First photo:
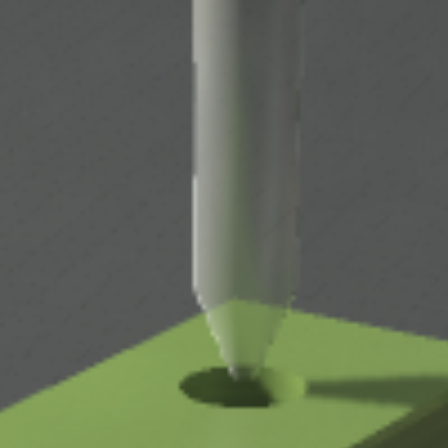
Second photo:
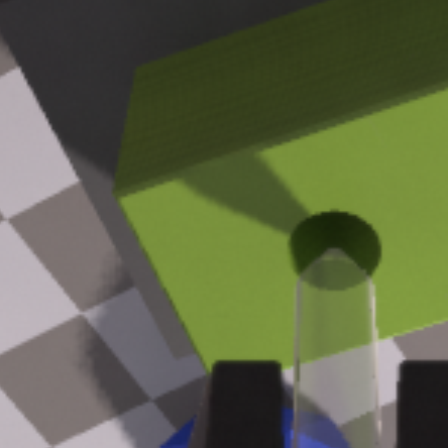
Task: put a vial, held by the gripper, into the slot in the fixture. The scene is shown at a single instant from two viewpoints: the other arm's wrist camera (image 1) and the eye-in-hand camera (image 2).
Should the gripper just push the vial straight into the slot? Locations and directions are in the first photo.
Yes. It's lined up and straight, so slide it straight in.
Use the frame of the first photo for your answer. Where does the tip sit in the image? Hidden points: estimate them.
(244, 374)
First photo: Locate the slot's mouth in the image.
(243, 386)
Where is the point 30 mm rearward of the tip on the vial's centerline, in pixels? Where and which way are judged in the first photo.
(248, 58)
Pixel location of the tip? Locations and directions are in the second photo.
(334, 255)
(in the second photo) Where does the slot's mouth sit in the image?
(334, 251)
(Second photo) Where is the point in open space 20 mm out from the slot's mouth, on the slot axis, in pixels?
(334, 344)
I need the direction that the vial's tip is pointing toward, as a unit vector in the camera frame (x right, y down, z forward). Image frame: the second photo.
[-0.01, -0.57, 0.82]
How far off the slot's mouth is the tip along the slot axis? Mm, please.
1.2 mm
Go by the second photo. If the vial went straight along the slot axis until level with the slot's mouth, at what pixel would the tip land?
(334, 250)
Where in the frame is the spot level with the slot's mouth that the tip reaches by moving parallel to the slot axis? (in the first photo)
(244, 386)
